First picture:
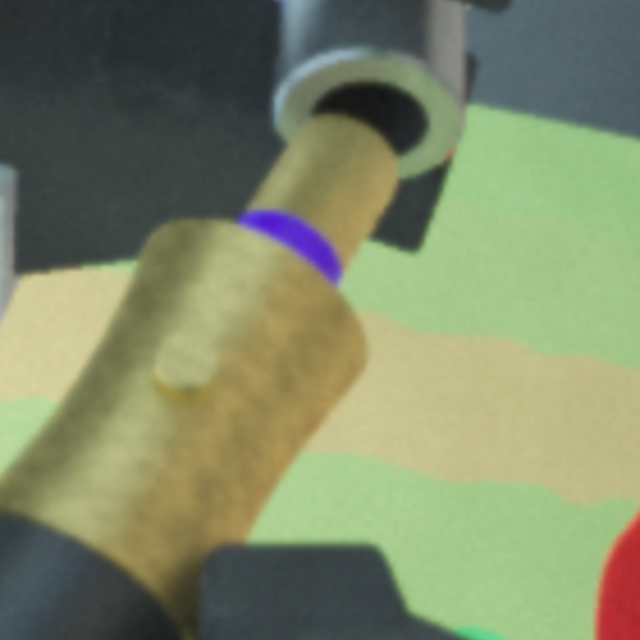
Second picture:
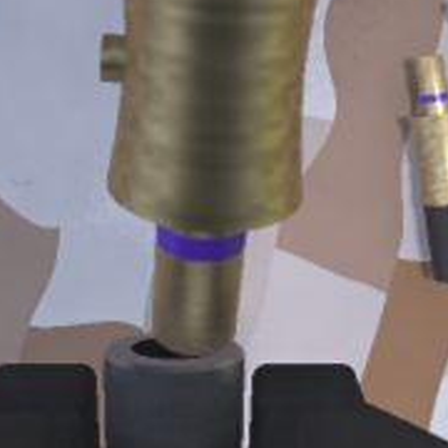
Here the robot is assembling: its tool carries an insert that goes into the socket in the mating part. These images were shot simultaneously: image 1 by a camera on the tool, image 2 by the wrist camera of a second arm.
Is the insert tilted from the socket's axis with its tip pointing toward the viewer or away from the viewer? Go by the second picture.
away
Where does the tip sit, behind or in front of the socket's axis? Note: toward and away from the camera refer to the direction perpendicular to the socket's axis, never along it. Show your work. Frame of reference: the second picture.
The second picture: tip at (193, 331), socket at (174, 347)
The first picture: tip at (349, 155), socket at (369, 122)
Let g be the gap along the axis, d the offset away from the second picture's camera, and s the offset to the right in the second picture
s ≈ 1.6 mm
In the second picture it looks 1.3 mm out along the axis: 0.97 g + 0.26 d = 1.3
In the first picture it looks -1.2 mm across the axis (right is positive): 0.98 d - 0.19 s = -1.2
Solving: g = 1.6 mm, d = -0.9 mm
=> in front
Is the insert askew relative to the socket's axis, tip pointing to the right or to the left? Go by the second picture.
left
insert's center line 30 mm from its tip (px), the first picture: (114, 531)
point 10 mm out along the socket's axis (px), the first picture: (365, 246)
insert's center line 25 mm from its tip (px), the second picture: (216, 37)
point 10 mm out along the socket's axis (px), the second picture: (174, 229)
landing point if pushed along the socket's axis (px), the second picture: (193, 350)
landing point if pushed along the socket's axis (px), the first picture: (349, 136)
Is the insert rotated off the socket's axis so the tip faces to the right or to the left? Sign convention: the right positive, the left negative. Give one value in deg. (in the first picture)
22
